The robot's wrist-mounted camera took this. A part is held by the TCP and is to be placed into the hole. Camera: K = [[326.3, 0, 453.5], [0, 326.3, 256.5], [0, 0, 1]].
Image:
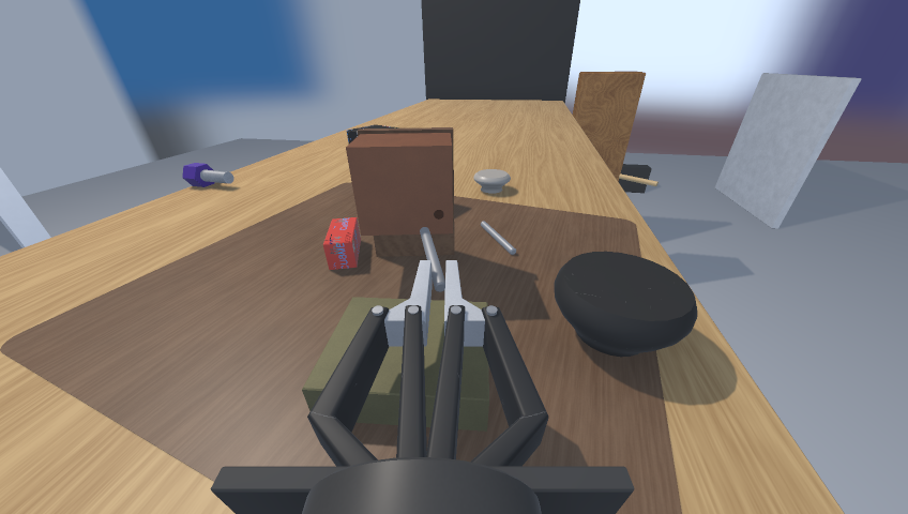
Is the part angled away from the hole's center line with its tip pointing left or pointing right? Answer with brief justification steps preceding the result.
Tip at (424, 230)
50 mm back along its center line: (436, 272)
If it were straight, that would be at (420, 271)
The difference has a component of 16.3 px right
At about 1.84 px/mm, that's 16.3 / 1.84 = 8.9 mm
Its back end leans asin(8.9 / 50) = 10° that way, so its tip points left
Final answer: Left
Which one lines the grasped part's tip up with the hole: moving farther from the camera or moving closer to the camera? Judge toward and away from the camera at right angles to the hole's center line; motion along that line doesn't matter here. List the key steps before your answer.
Tip at (424, 230), hole at (438, 214)
Gap along the axis ≈ 11.5 mm
Pushed straight in, it lands at (425, 223)
Its miss has a component of 9.7 px farther from the camera
Scale that way ≈ 1.31 px/mm
Offset = 9.7 / 1.31 = 7.4 mm
Final answer: Closer
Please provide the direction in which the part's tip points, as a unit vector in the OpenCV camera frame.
[-0.21, -0.52, 0.83]
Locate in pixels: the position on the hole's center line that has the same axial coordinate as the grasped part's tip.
(438, 221)
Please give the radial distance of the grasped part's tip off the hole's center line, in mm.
11.8 mm
